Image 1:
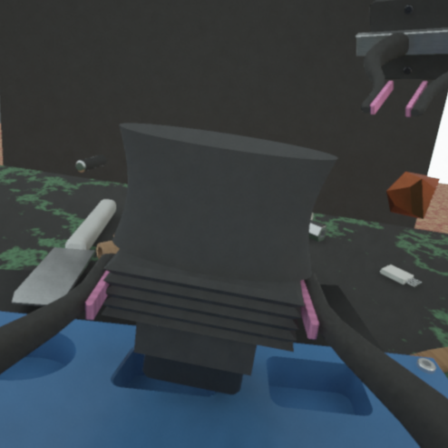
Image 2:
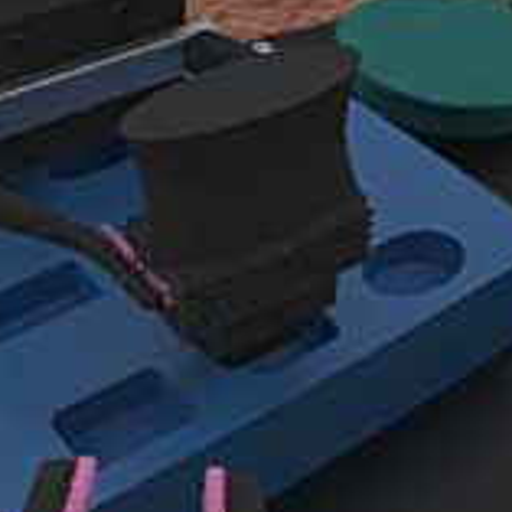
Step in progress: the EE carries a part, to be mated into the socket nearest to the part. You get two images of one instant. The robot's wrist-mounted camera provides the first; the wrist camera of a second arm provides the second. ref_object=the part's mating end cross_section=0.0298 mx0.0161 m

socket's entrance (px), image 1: (168, 367)
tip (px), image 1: (194, 367)
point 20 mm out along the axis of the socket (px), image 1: (172, 313)
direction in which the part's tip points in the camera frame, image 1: [-0.13, 0.95, 0.28]
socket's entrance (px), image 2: (281, 334)
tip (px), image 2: (251, 335)
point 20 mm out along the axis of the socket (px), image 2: (285, 276)
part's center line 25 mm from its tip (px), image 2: (250, 262)
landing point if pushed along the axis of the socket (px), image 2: (250, 343)
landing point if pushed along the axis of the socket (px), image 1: (193, 375)
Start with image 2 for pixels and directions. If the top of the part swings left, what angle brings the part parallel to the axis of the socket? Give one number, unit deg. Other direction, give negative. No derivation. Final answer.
-2
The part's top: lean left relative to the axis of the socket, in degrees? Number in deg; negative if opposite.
2
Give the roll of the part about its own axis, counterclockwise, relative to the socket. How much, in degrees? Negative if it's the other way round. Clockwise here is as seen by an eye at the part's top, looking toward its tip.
-5
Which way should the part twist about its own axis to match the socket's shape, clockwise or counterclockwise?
counterclockwise
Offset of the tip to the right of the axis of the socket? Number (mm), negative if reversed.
-8
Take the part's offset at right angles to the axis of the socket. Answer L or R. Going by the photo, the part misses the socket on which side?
L
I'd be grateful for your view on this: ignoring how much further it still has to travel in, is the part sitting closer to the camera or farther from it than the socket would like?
closer
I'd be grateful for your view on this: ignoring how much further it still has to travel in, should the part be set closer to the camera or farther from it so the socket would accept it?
farther
